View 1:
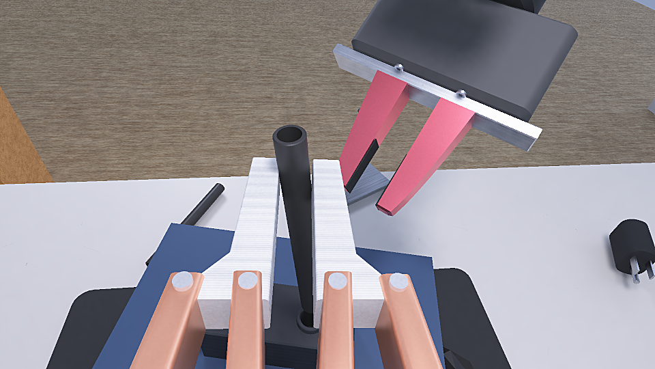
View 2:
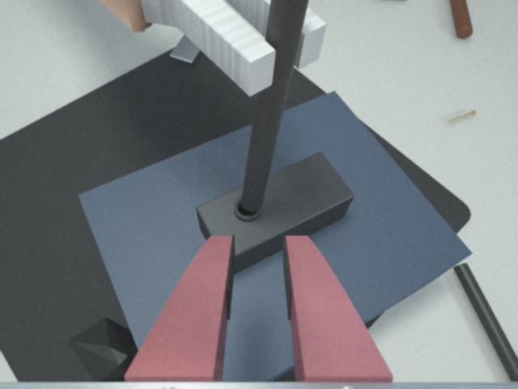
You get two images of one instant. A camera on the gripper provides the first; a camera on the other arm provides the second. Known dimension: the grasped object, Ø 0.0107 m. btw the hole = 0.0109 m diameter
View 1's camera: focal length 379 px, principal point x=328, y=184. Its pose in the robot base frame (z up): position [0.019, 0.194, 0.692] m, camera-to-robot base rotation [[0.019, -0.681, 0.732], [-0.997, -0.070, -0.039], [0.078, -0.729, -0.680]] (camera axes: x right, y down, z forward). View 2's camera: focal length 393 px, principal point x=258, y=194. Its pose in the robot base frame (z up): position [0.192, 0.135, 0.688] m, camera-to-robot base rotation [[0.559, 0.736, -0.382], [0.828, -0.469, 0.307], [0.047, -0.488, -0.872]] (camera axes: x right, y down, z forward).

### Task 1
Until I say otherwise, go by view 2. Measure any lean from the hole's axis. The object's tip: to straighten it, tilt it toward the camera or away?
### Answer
Away, by 5°.
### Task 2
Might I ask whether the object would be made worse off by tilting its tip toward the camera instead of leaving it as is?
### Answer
Yes
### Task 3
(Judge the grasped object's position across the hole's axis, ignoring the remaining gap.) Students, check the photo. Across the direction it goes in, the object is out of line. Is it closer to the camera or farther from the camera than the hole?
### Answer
Closer
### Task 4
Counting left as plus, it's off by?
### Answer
-1.8 mm
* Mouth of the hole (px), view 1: x=310, y=317
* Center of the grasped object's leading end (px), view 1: x=311, y=303
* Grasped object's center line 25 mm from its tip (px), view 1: x=308, y=276
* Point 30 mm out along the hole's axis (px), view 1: x=313, y=285
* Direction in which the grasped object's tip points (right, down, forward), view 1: [0.03, 0.71, 0.71]
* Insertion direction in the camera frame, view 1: [-0.08, 0.73, 0.68]
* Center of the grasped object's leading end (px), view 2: x=251, y=202
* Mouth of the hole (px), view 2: x=247, y=206
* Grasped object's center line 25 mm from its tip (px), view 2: x=257, y=171
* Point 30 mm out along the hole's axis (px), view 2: x=249, y=175
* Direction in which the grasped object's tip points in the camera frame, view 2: [-0.12, 0.56, 0.82]
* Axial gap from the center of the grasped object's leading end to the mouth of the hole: 8.9 mm
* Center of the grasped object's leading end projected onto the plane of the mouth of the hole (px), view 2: x=251, y=210
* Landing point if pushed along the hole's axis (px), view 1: x=310, y=312
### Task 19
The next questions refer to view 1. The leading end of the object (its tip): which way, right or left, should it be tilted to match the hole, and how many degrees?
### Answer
Left, 6°
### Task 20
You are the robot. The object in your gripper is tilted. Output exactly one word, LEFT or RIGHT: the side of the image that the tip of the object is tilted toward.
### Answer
RIGHT
